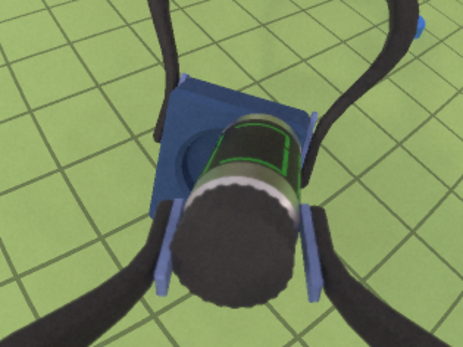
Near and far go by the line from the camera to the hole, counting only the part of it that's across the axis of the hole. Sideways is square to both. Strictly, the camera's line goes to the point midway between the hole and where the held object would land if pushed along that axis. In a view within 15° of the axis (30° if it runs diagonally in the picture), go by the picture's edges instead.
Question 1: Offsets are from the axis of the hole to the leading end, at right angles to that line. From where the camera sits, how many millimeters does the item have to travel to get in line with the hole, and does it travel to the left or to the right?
7.2 mm, to the left

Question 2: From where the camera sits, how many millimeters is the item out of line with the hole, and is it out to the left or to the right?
7.2 mm, to the right

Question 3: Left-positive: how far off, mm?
-7.2 mm

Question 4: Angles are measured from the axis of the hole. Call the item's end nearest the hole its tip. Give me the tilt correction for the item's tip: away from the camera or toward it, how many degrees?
Toward the camera, 4.4°

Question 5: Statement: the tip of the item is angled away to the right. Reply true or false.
false

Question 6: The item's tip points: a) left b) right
a

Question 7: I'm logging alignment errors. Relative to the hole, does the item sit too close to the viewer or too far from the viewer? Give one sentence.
It sits too close to the viewer.

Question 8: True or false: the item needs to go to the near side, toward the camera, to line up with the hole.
False
